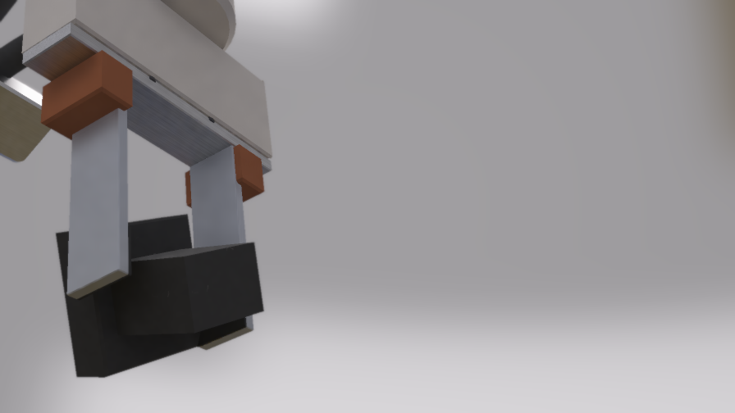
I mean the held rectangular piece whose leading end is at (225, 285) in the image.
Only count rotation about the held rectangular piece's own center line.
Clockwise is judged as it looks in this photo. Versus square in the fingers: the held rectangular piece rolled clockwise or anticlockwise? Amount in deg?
Anticlockwise, 28°
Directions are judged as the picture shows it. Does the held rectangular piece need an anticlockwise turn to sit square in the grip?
No
